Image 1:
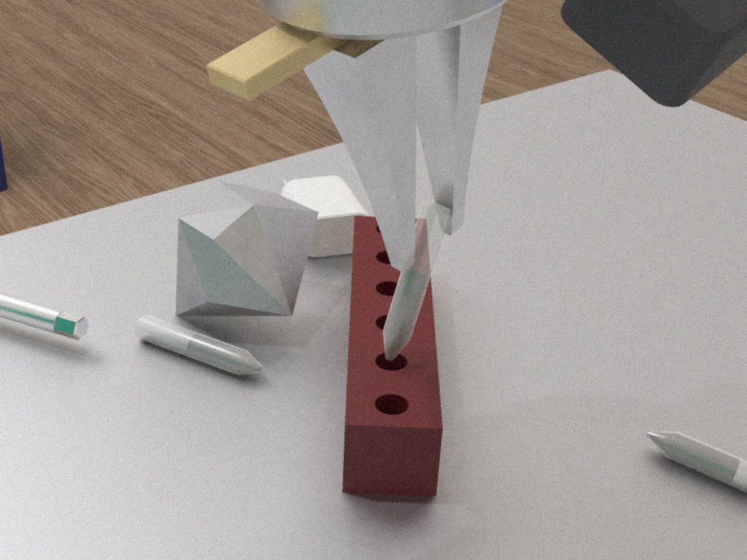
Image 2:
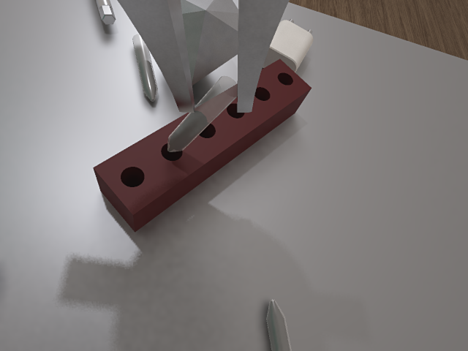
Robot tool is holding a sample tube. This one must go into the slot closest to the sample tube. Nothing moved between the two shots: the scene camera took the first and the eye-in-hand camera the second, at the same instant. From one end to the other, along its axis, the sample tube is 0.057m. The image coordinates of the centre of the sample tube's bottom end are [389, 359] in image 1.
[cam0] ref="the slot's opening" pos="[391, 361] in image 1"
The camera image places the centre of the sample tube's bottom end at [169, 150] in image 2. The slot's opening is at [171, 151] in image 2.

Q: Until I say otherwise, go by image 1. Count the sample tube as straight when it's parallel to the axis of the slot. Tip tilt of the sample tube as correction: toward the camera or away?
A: As correction, the tip should be tilted 16° away from the camera.
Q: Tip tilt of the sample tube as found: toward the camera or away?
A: As found, the tip is tilted 16° toward the camera.
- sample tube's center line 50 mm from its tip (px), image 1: [430, 225]
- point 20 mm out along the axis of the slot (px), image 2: [174, 130]
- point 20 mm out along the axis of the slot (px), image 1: [394, 313]
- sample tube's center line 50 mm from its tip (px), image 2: [220, 96]
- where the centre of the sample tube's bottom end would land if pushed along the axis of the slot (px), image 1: [389, 362]
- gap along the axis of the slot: 2 mm
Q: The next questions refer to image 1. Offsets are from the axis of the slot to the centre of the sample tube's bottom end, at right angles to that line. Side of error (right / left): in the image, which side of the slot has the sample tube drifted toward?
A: Left
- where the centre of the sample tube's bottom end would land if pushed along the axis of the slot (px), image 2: [169, 151]
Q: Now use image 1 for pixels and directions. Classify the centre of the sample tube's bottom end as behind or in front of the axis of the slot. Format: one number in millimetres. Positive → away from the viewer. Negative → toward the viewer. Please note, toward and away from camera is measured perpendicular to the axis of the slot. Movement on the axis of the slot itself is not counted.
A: -1
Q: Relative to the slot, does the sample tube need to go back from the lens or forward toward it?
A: Back from the lens, 1 mm.
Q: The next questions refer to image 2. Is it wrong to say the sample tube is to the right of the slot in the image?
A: Yes
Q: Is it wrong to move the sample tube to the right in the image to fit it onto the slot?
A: No
